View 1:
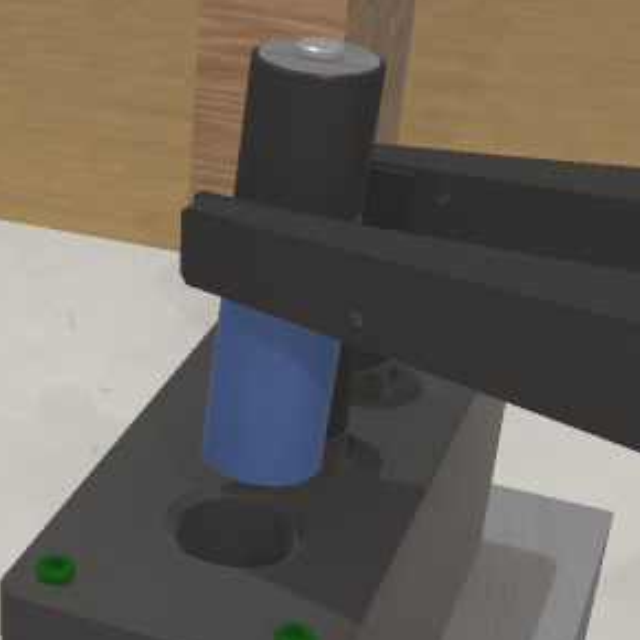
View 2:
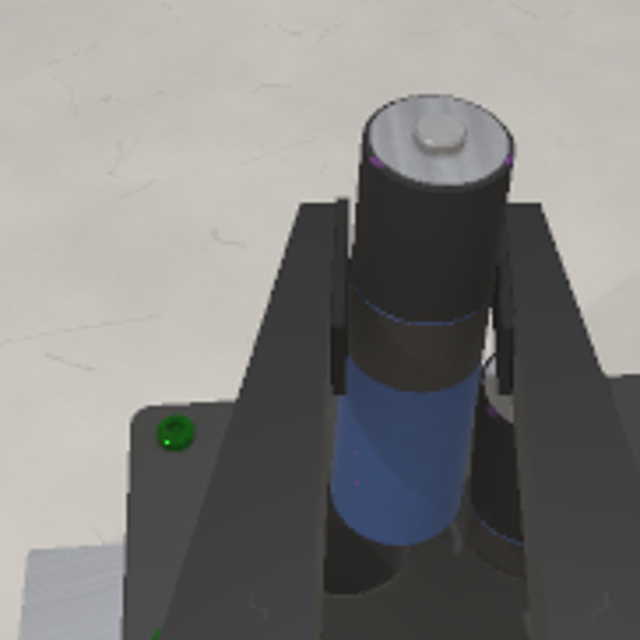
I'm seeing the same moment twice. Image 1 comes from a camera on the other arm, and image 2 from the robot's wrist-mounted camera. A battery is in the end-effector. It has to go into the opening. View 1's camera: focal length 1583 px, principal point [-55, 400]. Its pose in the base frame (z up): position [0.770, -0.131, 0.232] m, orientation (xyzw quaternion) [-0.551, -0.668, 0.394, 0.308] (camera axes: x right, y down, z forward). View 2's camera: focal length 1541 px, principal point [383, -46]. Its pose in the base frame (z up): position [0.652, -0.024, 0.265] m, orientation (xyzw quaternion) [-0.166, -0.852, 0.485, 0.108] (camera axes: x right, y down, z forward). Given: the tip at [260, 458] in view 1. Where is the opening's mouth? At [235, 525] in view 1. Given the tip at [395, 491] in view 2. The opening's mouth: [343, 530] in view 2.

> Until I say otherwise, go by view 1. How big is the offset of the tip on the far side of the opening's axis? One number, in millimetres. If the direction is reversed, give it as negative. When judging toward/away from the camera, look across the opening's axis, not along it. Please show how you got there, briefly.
View 1: tip at [260, 458], opening at [235, 525]
View 2: tip at [395, 491], opening at [343, 530]
Let g be the gap along the axis, d the offset away from view 1's camera, and s the offset to the right in view 1
s ≈ 2.3 mm
In view 1 it looks 8.4 mm out along the axis: 0.83 g + 0.56 d = 8.4
In view 2 it looks 5.6 mm across the axis (right is positive): 0.93 d + 0.37 s = 5.6
Solving: g = 6.7 mm, d = 5.1 mm
=> +5.1
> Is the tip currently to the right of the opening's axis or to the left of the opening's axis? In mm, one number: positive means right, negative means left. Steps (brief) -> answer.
Tip at [260, 458], opening at [235, 525]
Gap along the axis ≈ 6.7 mm
Pushed straight in, it lands at [256, 503]
Its miss has a component of 19.3 px right
Scale that way ≈ 8.3 px/mm
Offset = 19.3 / 8.3 = 2.3 mm
=> +2.3
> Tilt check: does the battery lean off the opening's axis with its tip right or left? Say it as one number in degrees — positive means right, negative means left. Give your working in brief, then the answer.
Tip at [260, 458]
50 mm back along its center line: [318, 55]
If it were straight, that would be at [296, 58]
The difference has a component of 22.5 px right
At about 9.6 px/mm, that's 22.5 / 9.6 = 2.3 mm
Its rear end leans asin(2.3 / 50) = 3° that way, so its tip points left
=> -3
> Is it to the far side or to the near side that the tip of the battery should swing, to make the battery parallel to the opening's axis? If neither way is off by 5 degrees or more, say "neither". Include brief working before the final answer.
If it were straight, the battery would be seen about 58° from end-on
It's seen about 61° from end-on
Its rear end leans 61 - 58 = 3° to the far side, so its tip points to the near side
=> neither
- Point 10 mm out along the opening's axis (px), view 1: [240, 455]
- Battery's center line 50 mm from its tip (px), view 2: [439, 138]
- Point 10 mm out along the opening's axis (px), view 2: [344, 468]
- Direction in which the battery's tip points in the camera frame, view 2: [-0.08, 0.84, 0.53]
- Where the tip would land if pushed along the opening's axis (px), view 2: [394, 532]
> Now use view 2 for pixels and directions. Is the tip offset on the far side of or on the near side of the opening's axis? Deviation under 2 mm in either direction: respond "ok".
ok
